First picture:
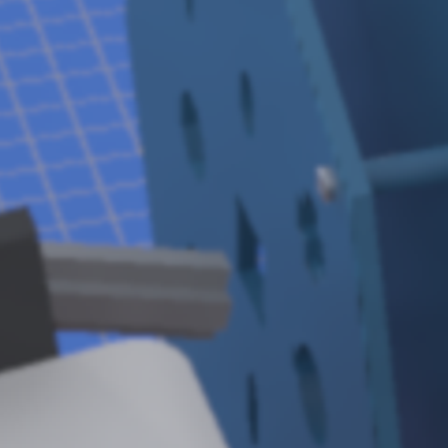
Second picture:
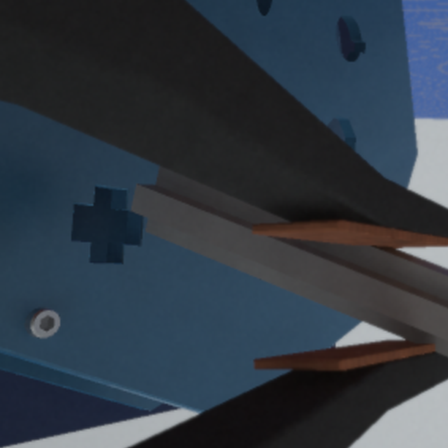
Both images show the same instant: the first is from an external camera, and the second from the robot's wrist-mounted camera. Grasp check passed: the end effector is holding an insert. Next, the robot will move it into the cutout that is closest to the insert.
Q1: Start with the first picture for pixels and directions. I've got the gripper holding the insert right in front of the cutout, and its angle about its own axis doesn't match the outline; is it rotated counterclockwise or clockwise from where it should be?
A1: It's rotated 6.0° counterclockwise from where it should be.
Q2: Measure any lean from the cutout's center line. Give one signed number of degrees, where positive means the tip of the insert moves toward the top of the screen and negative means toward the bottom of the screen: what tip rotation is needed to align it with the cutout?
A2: 13.0
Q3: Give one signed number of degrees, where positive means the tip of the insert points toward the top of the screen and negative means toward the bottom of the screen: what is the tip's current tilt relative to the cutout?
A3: -13.0
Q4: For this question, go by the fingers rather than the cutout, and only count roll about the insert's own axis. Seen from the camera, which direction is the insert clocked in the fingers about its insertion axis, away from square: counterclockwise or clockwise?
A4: counterclockwise
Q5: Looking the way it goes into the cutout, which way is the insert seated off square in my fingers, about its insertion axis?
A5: Counterclockwise
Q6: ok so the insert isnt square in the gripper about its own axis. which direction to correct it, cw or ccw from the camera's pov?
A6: cw
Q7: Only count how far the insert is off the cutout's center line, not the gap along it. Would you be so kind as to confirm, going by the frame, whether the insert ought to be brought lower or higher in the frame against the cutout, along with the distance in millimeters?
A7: Higher, 6.3 mm
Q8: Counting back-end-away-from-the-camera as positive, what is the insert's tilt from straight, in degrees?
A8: -8.6 degrees
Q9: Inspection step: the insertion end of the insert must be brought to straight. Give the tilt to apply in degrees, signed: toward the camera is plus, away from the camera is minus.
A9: 8.6°
